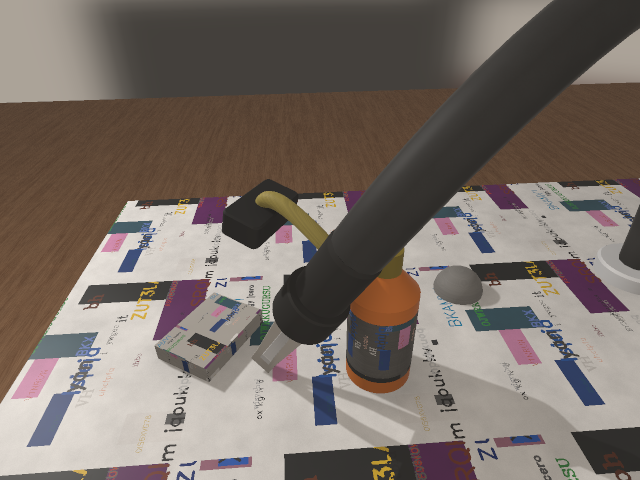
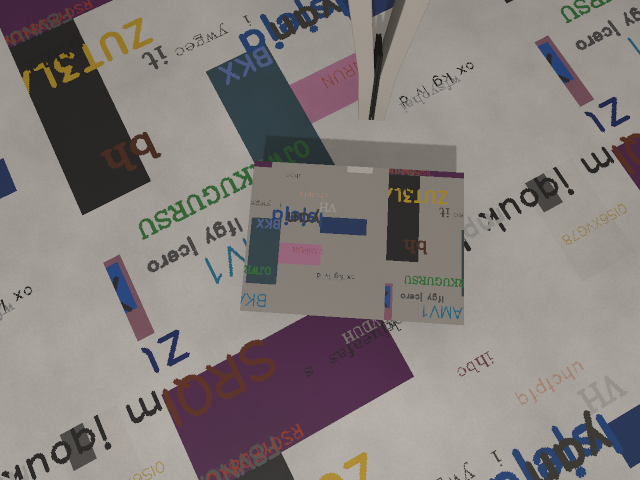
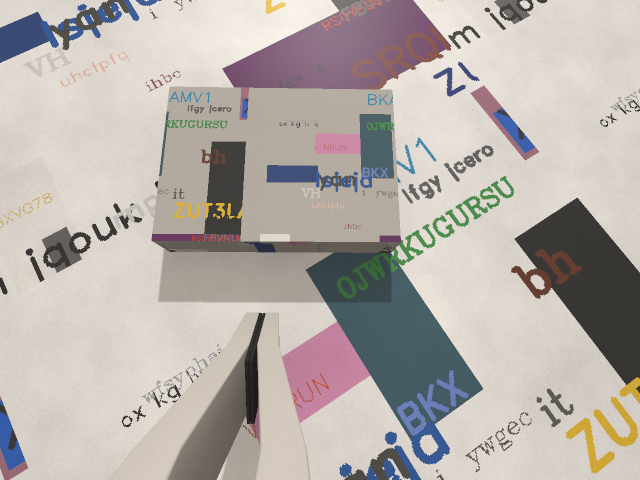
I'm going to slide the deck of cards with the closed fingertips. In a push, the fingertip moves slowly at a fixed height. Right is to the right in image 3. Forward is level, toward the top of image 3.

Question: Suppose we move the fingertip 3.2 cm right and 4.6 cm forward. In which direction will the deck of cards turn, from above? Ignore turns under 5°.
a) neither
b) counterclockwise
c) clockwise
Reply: b

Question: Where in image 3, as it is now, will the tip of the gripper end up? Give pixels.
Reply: (343, 225)

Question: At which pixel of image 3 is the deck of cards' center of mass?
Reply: (281, 170)

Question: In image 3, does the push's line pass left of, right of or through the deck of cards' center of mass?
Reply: Right of it

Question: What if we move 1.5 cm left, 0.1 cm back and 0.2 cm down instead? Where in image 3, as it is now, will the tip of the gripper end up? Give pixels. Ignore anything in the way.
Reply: (225, 343)
